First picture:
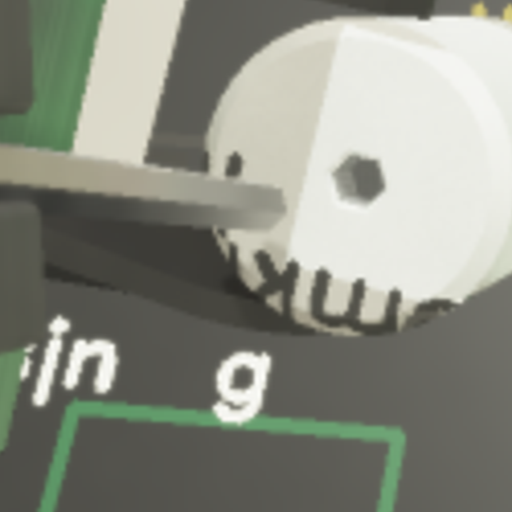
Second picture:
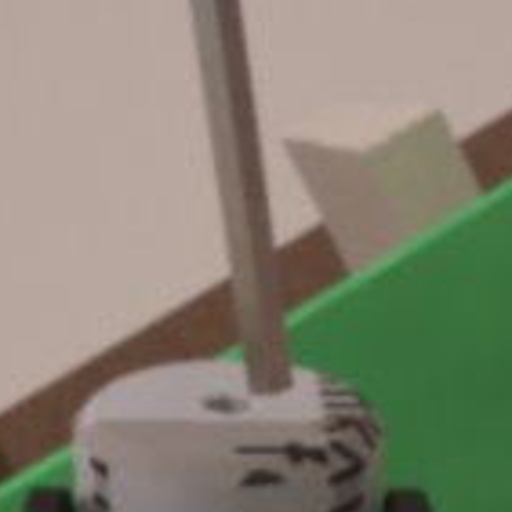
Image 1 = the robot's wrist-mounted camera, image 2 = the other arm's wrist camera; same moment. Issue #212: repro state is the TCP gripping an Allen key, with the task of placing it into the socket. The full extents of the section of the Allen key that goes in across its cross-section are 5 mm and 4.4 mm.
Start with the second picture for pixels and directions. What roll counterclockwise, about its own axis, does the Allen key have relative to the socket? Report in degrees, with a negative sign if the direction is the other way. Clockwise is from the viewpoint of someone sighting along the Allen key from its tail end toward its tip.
1
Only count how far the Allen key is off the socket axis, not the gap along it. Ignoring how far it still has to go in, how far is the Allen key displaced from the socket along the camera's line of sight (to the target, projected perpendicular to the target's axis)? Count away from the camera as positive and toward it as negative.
-6.8 mm
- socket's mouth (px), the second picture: [229, 402]
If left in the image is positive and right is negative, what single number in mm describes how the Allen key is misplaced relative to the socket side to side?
-4.2 mm
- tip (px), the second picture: [271, 387]
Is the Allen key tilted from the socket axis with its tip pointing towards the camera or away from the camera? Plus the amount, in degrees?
2° away
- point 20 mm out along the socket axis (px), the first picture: [279, 204]
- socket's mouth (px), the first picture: [356, 181]
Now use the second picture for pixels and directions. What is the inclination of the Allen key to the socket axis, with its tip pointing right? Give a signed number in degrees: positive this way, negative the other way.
9
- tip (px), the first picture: [264, 207]
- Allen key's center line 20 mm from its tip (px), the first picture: [173, 196]
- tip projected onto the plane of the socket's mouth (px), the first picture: [280, 202]
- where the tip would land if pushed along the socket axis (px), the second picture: [270, 427]
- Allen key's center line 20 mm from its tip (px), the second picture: [241, 183]
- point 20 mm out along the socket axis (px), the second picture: [230, 210]
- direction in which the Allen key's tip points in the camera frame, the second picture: [0.14, 0.95, 0.29]
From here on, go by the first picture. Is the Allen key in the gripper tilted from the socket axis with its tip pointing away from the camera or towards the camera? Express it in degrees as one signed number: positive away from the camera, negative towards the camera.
3
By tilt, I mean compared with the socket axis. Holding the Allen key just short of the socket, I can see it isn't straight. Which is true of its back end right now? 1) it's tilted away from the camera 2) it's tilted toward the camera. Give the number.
2
